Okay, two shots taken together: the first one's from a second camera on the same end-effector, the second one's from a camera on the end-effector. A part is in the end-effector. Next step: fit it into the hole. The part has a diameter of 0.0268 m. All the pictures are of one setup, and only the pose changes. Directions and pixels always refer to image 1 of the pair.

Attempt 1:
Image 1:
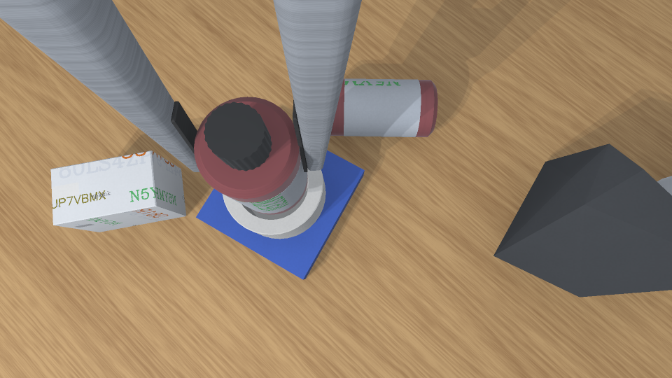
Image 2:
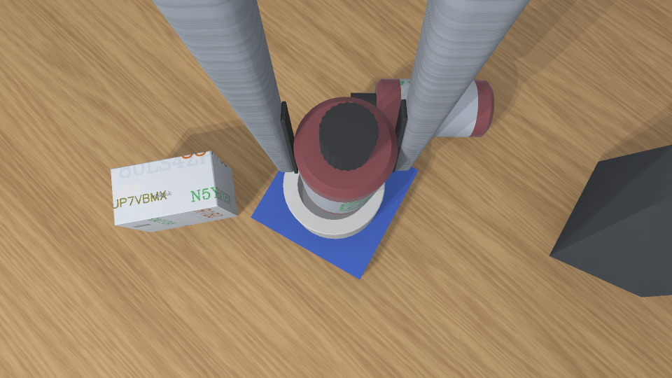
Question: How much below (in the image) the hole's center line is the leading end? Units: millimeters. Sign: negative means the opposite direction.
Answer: 1.3
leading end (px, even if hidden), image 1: (272, 179)
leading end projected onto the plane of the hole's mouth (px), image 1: (278, 186)

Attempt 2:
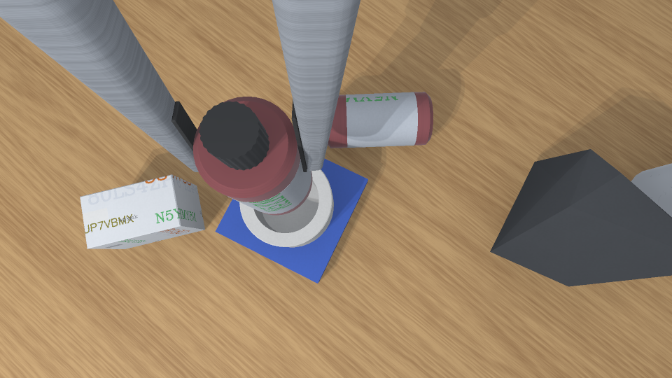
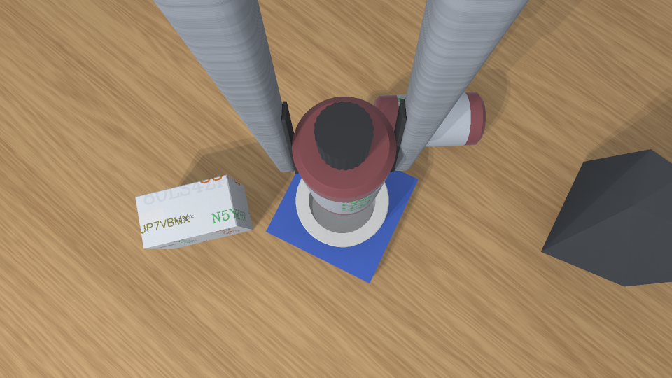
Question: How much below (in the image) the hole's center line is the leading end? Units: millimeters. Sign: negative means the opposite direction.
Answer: -3.6
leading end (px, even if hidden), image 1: (277, 180)
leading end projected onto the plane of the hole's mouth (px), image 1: (288, 191)

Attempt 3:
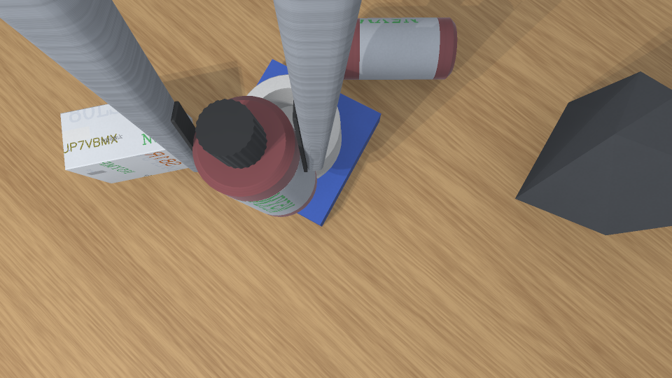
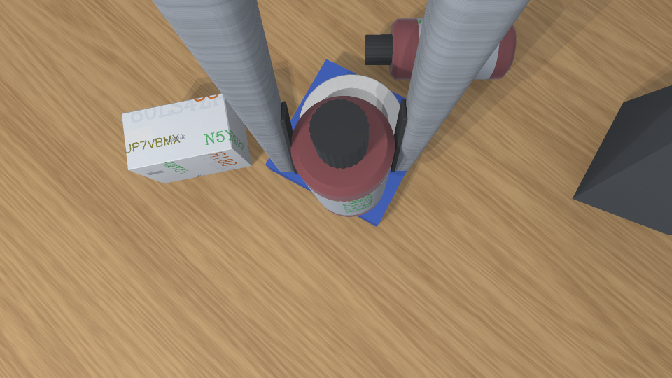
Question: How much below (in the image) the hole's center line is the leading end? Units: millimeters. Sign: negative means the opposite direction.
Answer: 24.6
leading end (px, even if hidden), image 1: (282, 182)
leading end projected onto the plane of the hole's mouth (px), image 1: (284, 184)

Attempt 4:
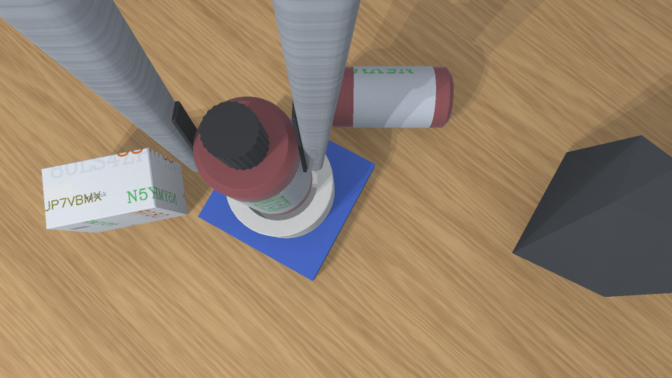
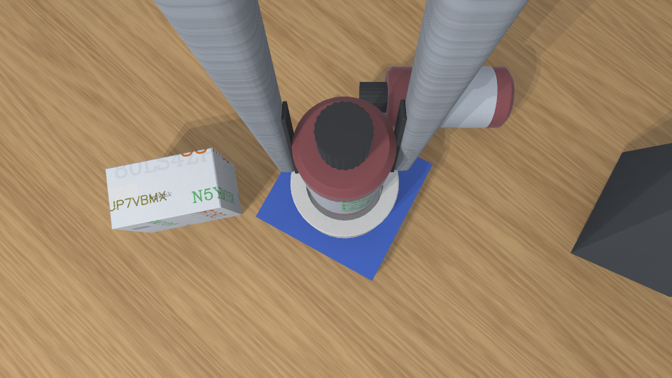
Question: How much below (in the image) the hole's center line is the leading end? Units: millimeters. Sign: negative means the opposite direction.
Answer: 0.0
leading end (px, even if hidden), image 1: (277, 180)
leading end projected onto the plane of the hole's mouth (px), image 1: (278, 181)

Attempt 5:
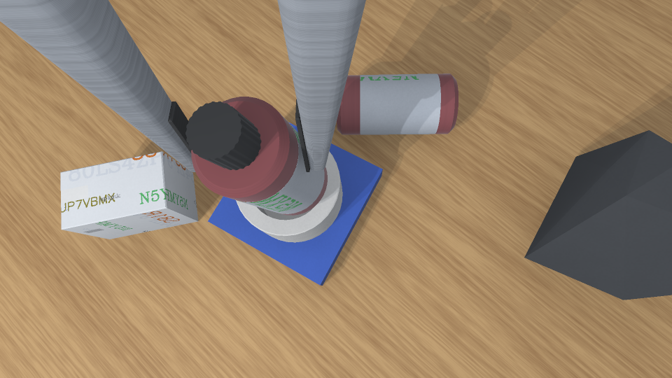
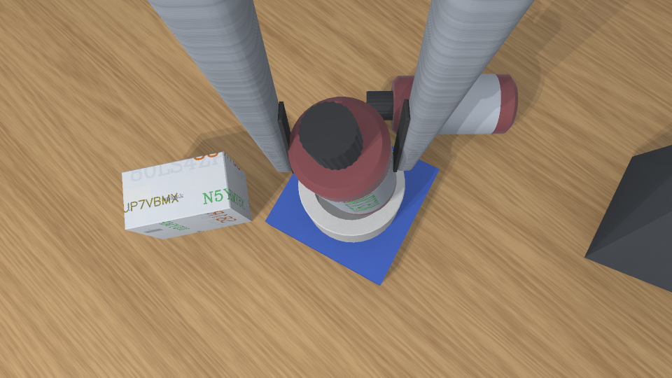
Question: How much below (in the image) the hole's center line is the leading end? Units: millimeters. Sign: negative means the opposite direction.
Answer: 0.8
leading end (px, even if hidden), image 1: (294, 180)
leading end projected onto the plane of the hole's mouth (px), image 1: (296, 184)
